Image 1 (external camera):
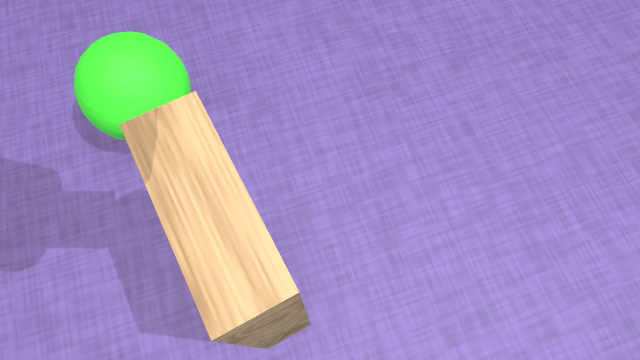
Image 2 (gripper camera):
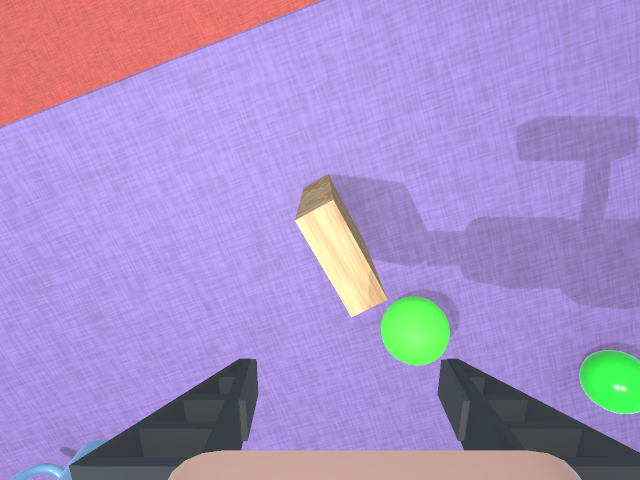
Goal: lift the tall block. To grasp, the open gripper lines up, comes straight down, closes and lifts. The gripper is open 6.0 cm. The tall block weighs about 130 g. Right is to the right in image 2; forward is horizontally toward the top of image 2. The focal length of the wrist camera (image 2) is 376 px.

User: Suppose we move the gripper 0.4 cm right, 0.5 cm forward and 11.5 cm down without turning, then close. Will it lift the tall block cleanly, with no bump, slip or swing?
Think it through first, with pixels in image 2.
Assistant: Open fingertips: (293, 252) and (389, 252)
Their height above the table: 10.9 cm
Way in: clear.
The fingers overlap it by 1.5 cm from their tips.
Width at the pads: 3.4 cm
Once gripped, the pads press on it head-on.
Weight: about 130 g
Center of mass: (337, 232), 0.2 cm horizontally from the middle of where it's gripped
The pads can hold that.
Answer: Yes

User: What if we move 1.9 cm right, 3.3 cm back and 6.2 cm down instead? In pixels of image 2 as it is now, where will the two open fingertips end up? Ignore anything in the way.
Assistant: (315, 354) and (432, 355)

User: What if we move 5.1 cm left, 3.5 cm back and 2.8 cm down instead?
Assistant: (152, 404) and (292, 404)

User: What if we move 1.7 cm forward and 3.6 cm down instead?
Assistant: (269, 284) and (415, 285)
